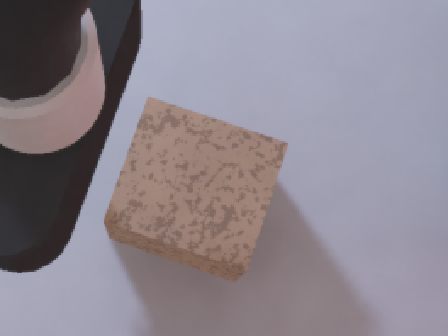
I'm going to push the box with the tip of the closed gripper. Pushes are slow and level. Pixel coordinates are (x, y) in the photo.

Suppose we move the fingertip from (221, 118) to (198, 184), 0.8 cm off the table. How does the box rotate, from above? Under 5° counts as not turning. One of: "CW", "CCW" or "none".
none
